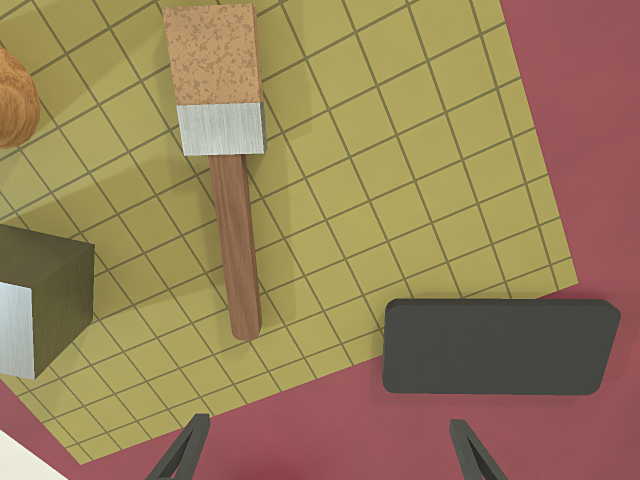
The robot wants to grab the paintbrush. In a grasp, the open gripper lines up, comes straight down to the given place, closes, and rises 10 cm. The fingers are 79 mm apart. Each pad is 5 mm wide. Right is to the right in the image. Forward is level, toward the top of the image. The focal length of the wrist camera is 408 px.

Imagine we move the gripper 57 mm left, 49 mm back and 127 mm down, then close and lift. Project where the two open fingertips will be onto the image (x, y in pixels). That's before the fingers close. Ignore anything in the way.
(185, 326) and (303, 328)

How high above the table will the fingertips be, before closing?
5 mm

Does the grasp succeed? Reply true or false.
true

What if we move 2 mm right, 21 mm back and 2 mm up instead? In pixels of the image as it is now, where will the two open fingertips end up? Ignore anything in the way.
(220, 470) and (450, 476)

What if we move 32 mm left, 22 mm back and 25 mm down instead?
(154, 410) and (347, 414)

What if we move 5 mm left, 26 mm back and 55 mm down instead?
(236, 372) and (402, 376)

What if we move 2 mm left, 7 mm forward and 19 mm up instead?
(180, 453) and (463, 461)

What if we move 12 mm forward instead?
(206, 391) and (454, 396)

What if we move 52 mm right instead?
(368, 423) and (613, 428)

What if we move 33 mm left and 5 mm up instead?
(105, 429) and (350, 435)
